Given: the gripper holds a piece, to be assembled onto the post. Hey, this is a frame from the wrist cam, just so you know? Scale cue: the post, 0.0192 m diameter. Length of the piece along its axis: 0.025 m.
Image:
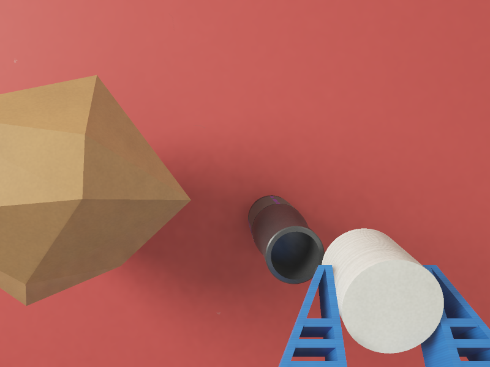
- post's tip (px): [295, 255]
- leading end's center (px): [361, 266]
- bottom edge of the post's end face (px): [294, 284]
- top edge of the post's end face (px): [295, 226]
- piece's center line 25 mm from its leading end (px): [392, 306]
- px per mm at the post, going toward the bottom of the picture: 3.0
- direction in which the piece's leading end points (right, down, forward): [0.00, -0.19, 0.98]
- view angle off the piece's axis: 28.5 degrees
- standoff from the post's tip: 3 mm
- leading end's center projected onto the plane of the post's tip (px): [357, 263]
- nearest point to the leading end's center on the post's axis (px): [297, 258]
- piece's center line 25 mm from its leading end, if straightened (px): [397, 298]
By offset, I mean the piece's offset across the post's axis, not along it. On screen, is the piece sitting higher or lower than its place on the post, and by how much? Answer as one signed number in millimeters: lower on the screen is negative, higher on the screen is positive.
-3 mm
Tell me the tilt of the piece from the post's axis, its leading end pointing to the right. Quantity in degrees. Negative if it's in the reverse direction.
+3.0
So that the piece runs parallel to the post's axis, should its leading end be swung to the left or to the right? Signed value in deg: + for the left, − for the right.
+3.0
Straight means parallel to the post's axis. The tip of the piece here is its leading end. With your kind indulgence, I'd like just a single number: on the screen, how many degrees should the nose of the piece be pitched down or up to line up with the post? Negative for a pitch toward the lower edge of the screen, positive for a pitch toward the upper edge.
-5.1°
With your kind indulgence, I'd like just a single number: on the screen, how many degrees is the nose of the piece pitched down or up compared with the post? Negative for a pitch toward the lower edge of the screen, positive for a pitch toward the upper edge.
+5.1°
